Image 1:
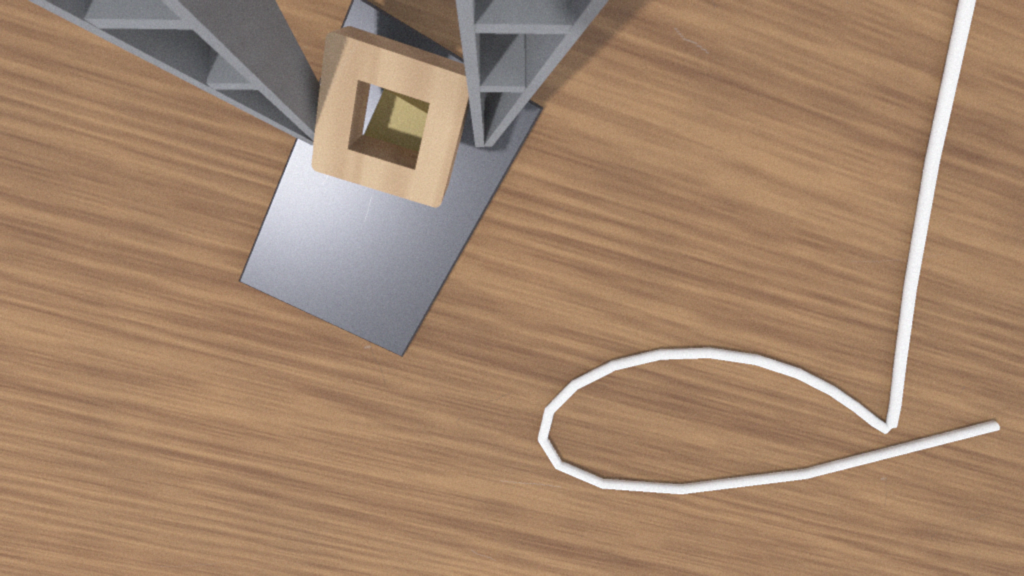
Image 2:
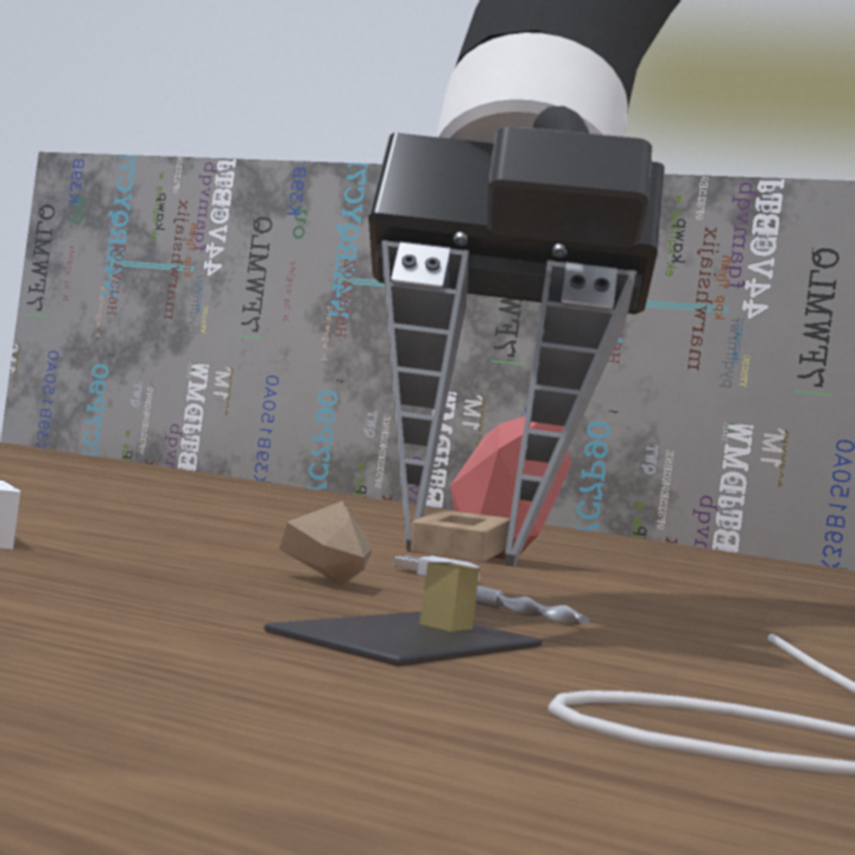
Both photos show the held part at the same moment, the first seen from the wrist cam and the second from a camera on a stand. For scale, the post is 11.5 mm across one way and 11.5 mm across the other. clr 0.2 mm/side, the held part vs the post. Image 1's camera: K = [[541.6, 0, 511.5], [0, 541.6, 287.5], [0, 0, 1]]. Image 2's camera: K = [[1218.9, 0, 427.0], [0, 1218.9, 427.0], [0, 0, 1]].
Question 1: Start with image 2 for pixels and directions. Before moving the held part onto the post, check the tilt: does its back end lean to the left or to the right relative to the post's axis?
Left

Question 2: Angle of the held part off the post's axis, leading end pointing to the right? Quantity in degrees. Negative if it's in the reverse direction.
4.1

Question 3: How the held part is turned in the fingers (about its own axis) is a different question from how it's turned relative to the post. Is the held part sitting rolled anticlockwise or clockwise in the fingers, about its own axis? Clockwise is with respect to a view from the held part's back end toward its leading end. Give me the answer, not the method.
Clockwise

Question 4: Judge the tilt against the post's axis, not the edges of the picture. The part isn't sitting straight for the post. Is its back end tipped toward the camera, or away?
Toward

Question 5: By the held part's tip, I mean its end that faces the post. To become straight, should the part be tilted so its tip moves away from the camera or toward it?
It should be tilted so its tip moves toward the camera.

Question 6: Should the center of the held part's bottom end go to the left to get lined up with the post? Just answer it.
Yes

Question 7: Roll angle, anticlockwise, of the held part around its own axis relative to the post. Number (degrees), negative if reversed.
12.5

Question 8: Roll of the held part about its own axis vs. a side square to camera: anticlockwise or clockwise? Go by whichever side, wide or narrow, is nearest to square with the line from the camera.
Clockwise

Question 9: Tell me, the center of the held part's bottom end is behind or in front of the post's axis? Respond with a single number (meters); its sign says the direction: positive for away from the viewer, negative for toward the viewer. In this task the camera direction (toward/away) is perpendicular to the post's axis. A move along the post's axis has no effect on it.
0.0039

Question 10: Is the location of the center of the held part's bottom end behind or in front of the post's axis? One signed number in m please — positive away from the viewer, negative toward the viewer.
0.0039
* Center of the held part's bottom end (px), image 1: (399, 113)
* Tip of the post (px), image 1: (399, 132)
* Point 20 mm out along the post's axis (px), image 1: (377, 149)
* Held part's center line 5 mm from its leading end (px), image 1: (393, 120)
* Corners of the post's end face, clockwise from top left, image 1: (384, 88), (439, 120), (413, 172), (359, 143)
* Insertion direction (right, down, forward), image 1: [-0.02, -0.40, 0.92]
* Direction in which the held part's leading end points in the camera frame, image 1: [0.05, -0.52, 0.85]
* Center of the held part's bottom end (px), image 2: (460, 549)
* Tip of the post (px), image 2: (453, 564)
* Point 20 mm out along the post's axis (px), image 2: (462, 499)
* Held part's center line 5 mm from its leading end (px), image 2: (461, 533)
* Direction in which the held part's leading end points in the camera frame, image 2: [-0.05, 0.99, 0.12]
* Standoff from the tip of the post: 0.0044 m
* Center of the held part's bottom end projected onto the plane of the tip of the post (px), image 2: (458, 564)
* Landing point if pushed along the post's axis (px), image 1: (403, 110)

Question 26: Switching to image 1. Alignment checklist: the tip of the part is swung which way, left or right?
right
